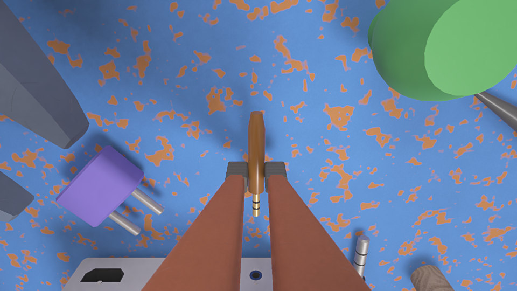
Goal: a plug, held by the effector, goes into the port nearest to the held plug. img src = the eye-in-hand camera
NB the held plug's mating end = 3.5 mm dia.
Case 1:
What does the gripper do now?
It's lined up and straight, so push it straight in.
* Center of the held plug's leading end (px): (256, 215)
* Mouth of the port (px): (255, 275)
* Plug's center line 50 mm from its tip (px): (256, 114)
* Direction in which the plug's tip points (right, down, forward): [0.00, 0.91, 0.41]
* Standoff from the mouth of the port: 39 mm
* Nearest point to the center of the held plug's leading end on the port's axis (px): (255, 215)
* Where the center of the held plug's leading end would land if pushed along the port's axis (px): (256, 275)
